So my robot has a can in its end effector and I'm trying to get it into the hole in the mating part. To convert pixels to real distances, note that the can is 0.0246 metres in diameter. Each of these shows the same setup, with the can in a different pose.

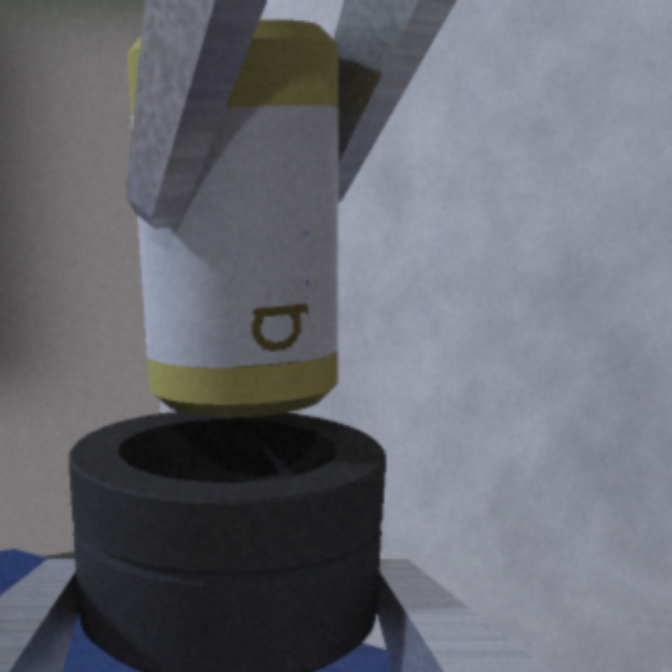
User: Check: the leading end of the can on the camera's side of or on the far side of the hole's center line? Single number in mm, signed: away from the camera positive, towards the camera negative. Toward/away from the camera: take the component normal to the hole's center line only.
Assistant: 7.8
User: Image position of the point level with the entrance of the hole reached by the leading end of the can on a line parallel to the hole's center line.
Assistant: [243, 431]

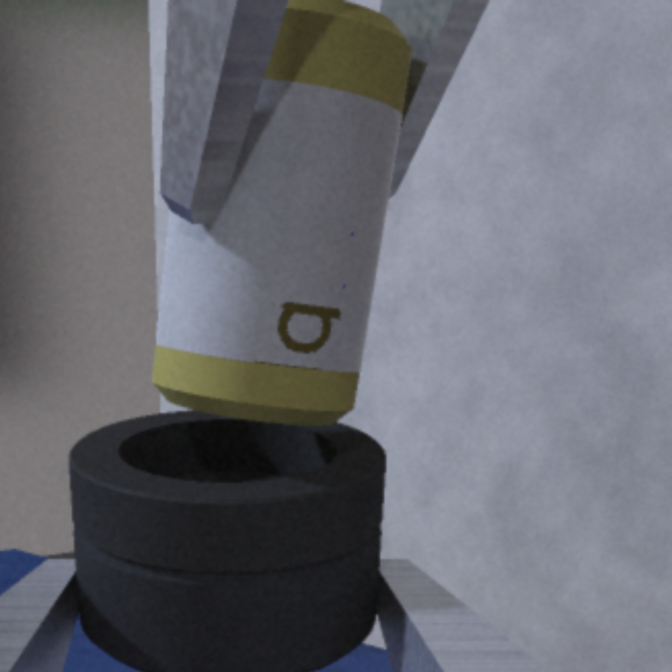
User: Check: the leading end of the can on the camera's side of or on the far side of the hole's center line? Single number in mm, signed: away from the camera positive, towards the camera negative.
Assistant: -3.2
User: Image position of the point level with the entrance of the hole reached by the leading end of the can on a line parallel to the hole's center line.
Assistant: [250, 455]

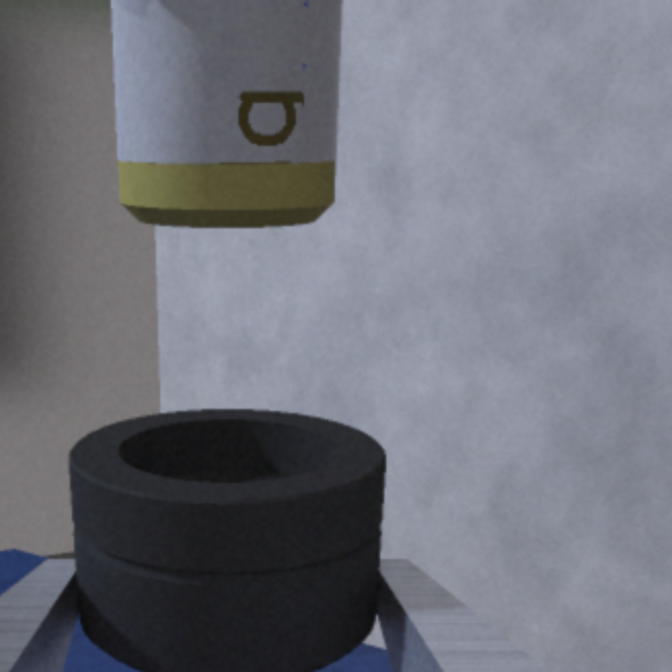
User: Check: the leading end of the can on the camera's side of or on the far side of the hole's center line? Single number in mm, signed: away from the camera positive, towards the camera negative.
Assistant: 0.0
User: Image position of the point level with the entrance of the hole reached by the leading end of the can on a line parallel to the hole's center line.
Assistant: [227, 448]

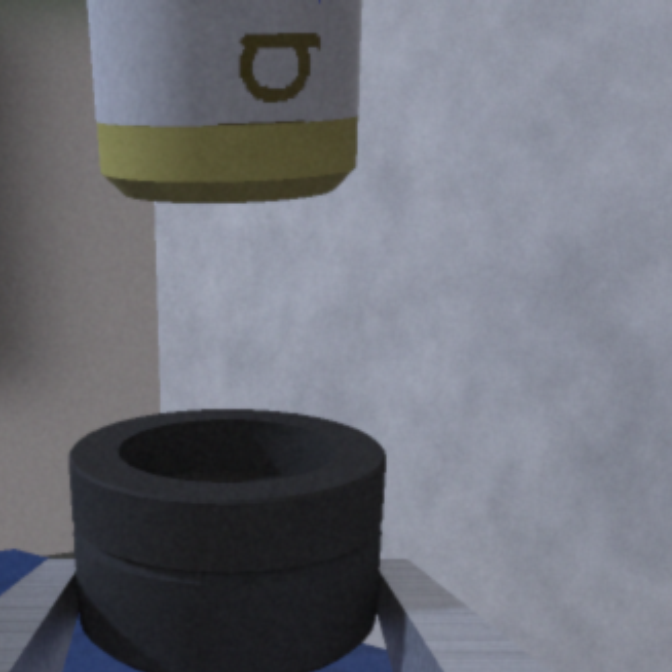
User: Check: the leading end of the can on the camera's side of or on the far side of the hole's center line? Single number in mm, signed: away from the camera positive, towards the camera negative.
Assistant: -19.0
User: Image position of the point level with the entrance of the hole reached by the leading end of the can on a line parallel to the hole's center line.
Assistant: [229, 497]

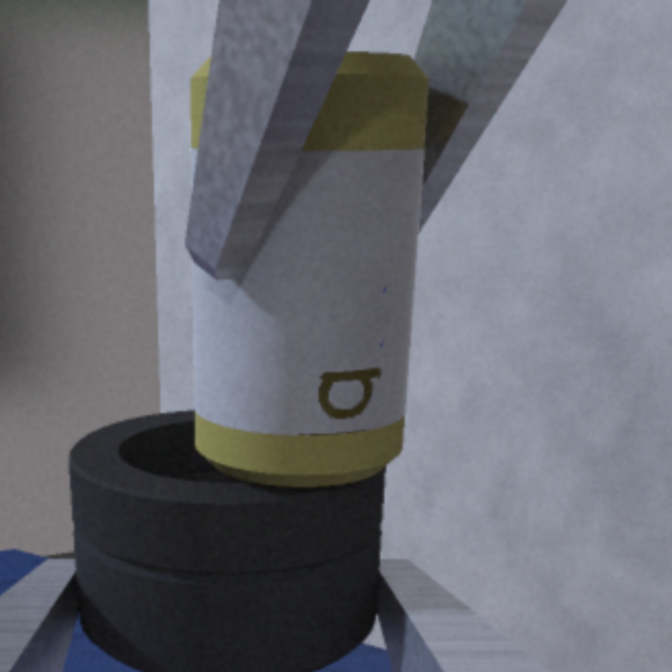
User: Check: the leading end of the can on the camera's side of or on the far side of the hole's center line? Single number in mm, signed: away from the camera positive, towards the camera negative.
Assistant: -6.9
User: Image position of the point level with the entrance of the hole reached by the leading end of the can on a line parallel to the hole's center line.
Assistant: [297, 465]

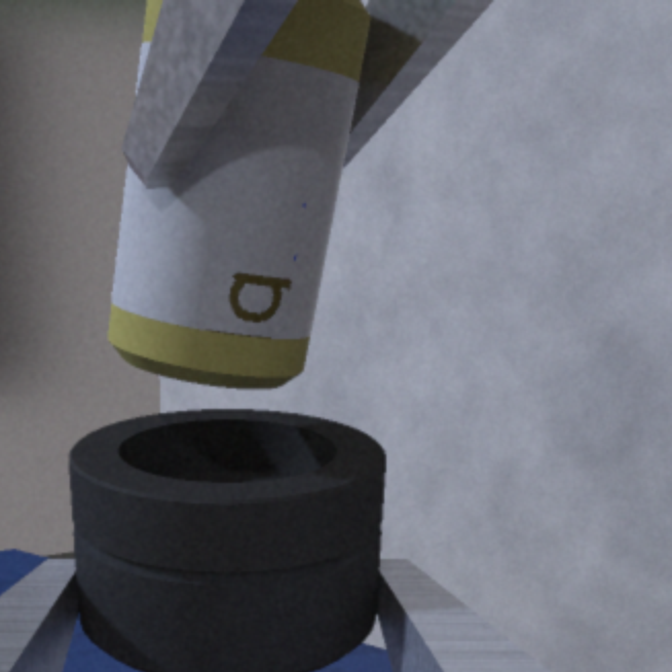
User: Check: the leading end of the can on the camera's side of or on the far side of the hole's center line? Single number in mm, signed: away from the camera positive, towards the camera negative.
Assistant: 2.4
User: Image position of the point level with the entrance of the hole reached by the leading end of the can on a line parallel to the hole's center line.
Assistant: [204, 442]

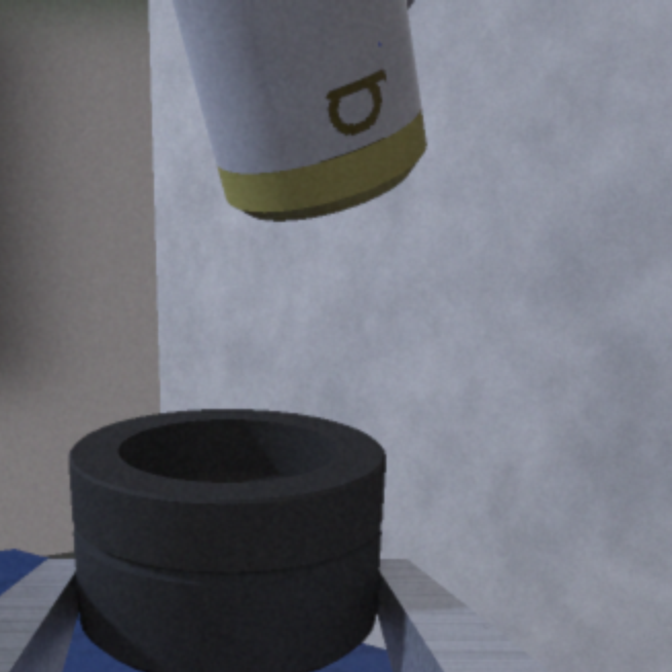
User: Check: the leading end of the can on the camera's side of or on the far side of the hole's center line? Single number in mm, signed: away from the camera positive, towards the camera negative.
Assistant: 8.4
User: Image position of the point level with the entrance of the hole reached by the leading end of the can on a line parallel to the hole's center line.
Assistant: [318, 431]

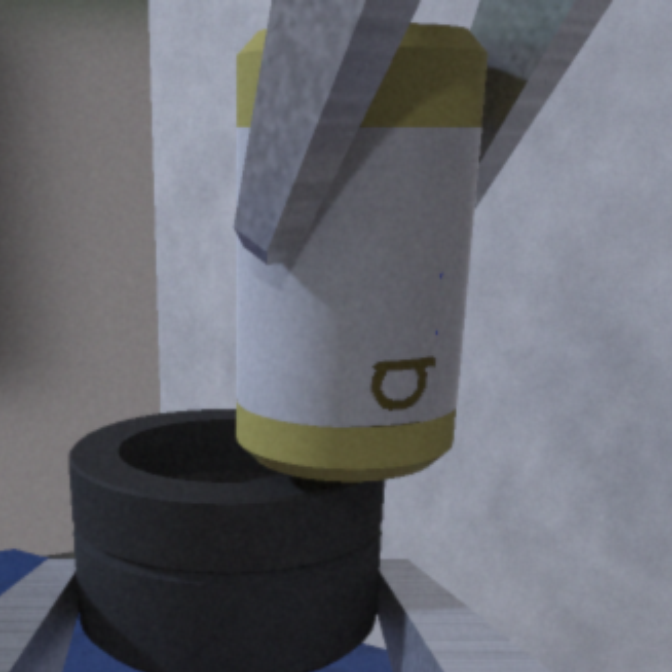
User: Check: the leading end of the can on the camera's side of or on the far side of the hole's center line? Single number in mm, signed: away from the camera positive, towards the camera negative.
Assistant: -10.8
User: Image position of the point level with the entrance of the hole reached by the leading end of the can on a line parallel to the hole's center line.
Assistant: [342, 476]
